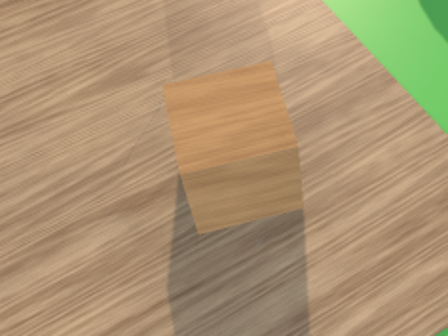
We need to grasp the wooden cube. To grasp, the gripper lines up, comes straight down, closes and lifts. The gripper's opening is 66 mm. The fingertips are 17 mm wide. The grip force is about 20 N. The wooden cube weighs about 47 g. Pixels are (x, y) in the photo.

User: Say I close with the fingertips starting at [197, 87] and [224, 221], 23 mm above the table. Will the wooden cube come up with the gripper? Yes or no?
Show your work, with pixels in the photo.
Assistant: Way in: clear.
The fingers overlap it by 20 mm from their tips.
Width at the pads: 42 mm
Once gripped, the pads press on it head-on.
Weight: about 47 g
Center of mass: [234, 148], 9 mm horizontally from the middle of where it's gripped
The pads can hold that.
Answer: Yes
